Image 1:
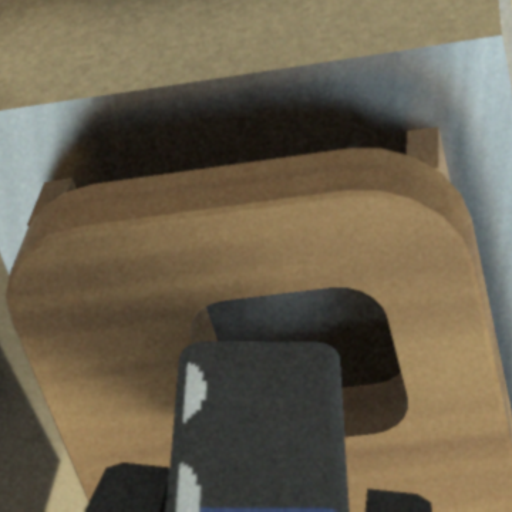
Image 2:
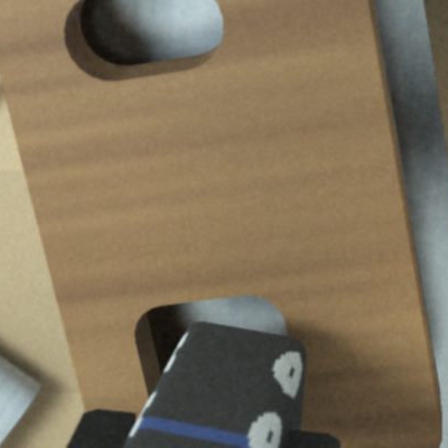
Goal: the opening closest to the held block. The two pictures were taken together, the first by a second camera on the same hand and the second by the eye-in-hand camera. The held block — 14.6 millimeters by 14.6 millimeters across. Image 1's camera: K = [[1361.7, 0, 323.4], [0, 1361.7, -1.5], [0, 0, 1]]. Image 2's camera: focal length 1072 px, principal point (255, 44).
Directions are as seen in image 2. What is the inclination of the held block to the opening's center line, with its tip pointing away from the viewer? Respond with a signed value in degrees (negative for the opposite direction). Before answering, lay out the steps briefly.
If it were straight, the held block would be seen about 33° from end-on
It's seen about 36° from end-on
Its back end leans 36 - 33 = 3° away from the viewer, so its tip points toward the viewer
Answer: -3
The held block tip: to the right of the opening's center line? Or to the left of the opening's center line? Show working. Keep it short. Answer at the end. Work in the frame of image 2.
Tip at (243, 383), opening at (217, 370)
Gap along the axis ≈ 3.6 mm
Pushed straight in, it lands at (246, 366)
Its miss has a component of 27.6 px to the right
Scale that way ≈ 8.27 px/mm
Offset = 27.6 / 8.27 = 3.3 mm
Answer: right
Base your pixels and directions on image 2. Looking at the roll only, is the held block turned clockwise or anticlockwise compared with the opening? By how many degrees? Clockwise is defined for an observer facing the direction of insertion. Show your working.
Across its tip, its midline runs from (183, 372) to (303, 394)
Matched to the opening, that would run from (184, 385) to (303, 380)
So it's rolled about 15° clockwise
Answer: clockwise, 15°
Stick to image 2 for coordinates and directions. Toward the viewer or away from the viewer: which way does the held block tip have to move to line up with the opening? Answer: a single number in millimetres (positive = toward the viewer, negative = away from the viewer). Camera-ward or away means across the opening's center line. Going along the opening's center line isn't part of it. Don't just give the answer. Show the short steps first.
Image 2: tip at (243, 383), opening at (217, 370)
Image 1: tip at (258, 402), opening at (300, 369)
Let g be the gap along the axis, d the offset away from image 2's camera, and s the offset to the right in image 2
s ≈ 3.3 mm
In image 2 it looks 0.6 mm out along the axis: 0.54 g + 0.84 d - 0.02 s = 0.6
In image 1 it looks 3.3 mm out along the axis: 0.7 g - 0.71 d - 0.08 s = 3.3
Solving: g = 3.6 mm, d = -1.5 mm
Answer: -1.5
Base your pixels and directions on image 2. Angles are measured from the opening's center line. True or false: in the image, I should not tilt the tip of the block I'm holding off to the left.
False
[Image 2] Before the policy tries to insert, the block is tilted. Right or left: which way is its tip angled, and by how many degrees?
Right, 5 degrees
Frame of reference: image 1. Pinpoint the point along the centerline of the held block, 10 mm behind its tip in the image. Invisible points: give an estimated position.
(257, 486)
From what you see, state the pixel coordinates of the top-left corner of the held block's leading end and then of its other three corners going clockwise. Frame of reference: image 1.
(178, 340), (341, 341), (333, 460), (179, 459)
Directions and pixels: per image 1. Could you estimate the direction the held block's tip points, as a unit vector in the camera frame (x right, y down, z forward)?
[-0.04, -0.46, 0.89]
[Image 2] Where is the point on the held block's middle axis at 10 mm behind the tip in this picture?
(221, 435)
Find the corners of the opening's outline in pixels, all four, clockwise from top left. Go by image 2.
(127, 309), (278, 291), (306, 430), (159, 444)
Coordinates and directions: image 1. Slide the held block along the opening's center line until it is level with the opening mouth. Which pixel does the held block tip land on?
(262, 373)
